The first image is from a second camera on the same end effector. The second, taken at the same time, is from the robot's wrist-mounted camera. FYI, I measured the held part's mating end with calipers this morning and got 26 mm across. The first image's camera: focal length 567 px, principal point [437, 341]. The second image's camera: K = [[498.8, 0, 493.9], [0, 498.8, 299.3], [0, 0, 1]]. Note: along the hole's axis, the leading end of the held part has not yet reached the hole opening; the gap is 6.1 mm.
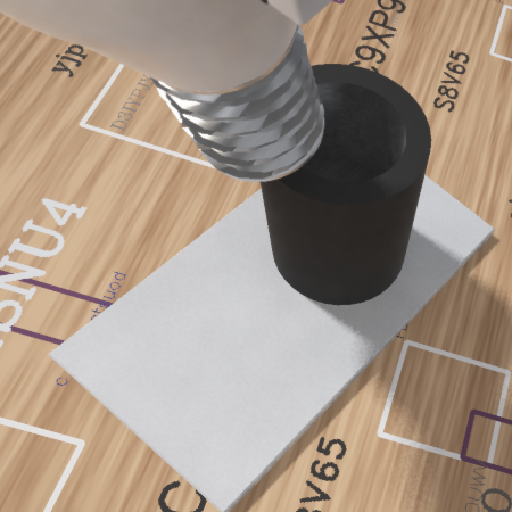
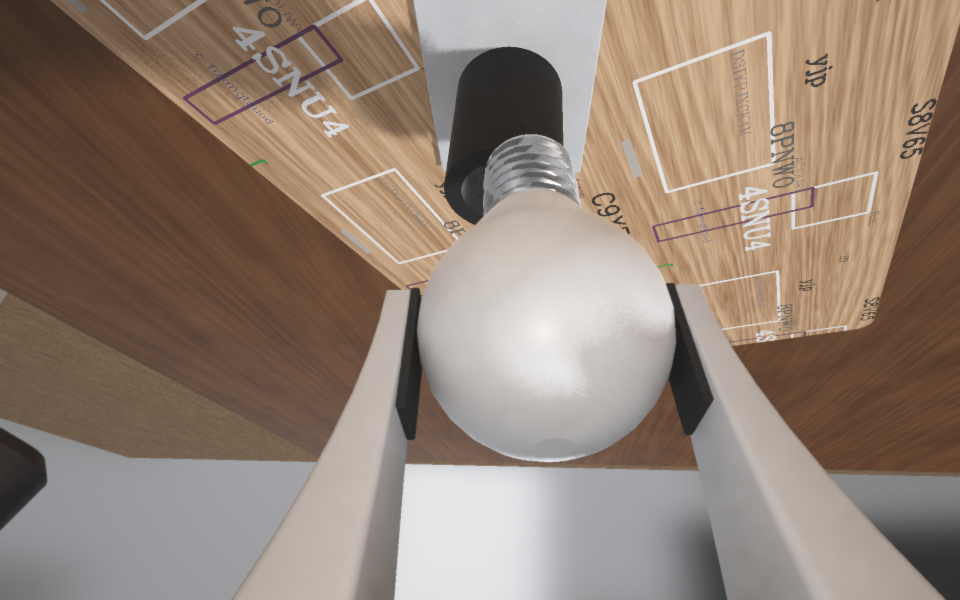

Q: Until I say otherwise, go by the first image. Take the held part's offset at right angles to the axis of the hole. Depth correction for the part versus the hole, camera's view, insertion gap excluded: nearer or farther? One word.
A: farther

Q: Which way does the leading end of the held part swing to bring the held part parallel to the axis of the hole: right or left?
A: Left

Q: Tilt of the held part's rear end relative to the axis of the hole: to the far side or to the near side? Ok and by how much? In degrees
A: Near side, 4.9°

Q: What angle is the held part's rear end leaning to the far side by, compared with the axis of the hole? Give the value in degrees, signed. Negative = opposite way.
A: -4.9

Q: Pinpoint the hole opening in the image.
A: [344, 130]

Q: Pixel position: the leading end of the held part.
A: [262, 128]

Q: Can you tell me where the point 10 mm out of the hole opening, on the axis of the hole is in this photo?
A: [345, 95]

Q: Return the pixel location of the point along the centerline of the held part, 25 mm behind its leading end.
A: [215, 26]

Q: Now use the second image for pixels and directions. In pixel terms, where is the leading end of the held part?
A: [528, 172]

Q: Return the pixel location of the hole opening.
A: [504, 193]

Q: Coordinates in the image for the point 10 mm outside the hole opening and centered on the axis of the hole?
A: [502, 218]

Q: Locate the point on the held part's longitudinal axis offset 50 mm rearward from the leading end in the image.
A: [540, 304]

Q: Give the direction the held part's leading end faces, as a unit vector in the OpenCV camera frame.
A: [-0.01, -0.75, 0.66]

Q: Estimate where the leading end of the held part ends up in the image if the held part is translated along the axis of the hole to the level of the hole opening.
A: [528, 157]

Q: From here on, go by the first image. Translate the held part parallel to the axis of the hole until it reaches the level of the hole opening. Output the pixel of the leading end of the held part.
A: [265, 149]
